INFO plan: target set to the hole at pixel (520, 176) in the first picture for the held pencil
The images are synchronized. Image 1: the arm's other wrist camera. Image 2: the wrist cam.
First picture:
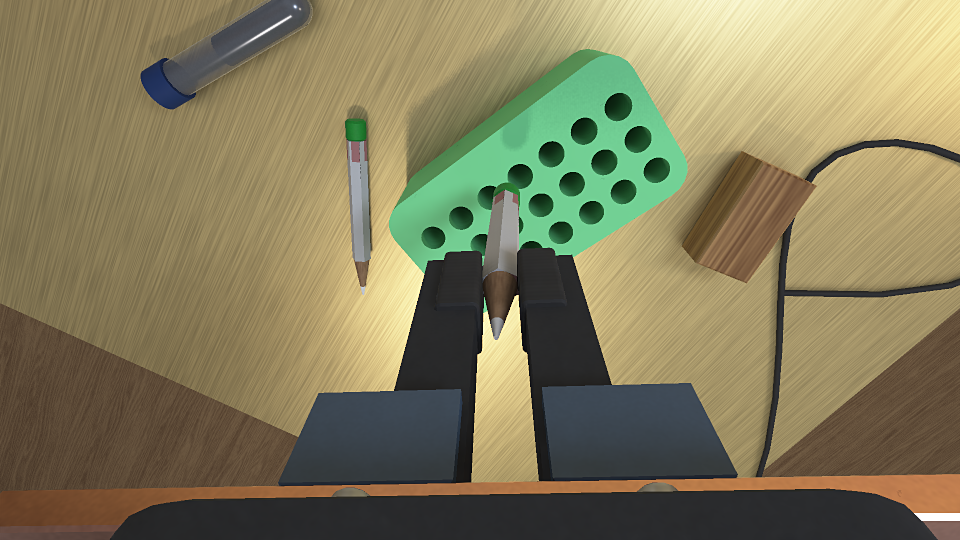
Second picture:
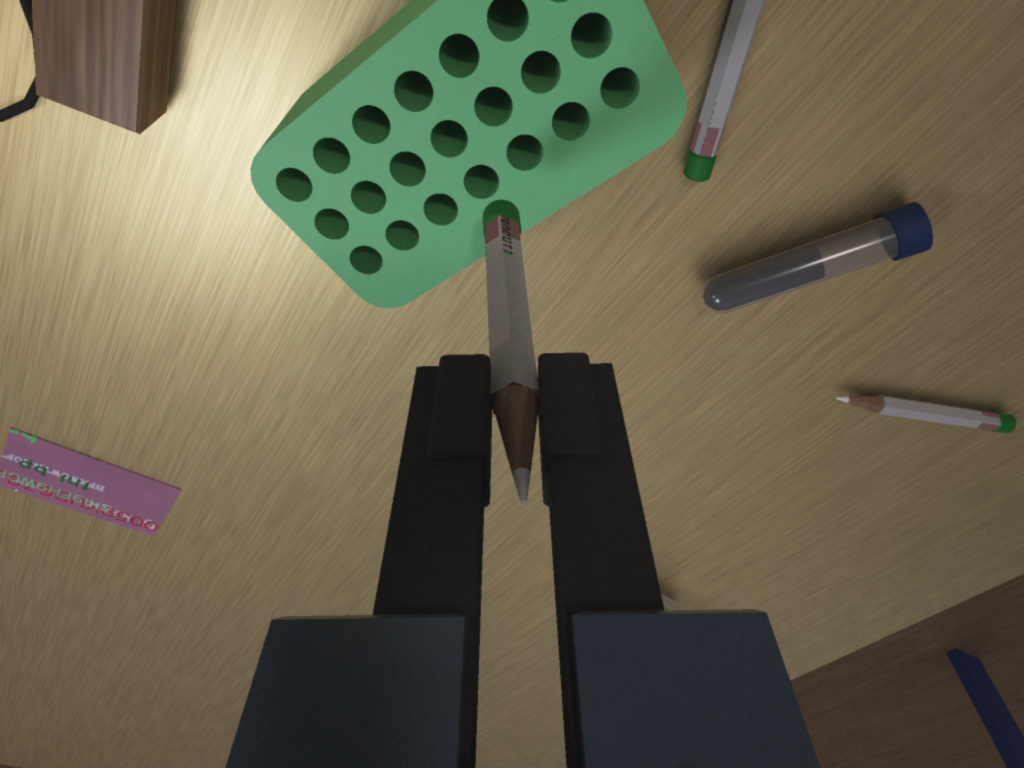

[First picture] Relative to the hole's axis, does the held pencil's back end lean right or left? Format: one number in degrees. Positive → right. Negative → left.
-2
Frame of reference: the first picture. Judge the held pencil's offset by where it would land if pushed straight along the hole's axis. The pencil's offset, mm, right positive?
-5.9 mm
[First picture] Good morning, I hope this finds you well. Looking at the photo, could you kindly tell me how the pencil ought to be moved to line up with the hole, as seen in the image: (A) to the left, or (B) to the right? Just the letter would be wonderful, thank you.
B
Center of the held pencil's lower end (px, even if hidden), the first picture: (506, 194)
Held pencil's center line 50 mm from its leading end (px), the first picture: (502, 248)
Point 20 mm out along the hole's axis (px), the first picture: (522, 191)
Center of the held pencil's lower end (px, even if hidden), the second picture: (500, 215)
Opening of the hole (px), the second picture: (481, 182)
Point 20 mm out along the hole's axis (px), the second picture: (479, 213)
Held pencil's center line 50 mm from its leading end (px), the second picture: (509, 325)
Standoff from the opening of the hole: 2.23 cm
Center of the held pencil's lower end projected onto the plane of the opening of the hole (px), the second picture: (501, 180)
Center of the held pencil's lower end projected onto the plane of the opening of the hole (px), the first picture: (505, 178)
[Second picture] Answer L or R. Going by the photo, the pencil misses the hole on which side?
R
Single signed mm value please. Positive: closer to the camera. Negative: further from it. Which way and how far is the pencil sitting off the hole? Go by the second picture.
0.9
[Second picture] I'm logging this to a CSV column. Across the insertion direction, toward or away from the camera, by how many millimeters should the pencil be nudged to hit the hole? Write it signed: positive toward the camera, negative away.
-0.9
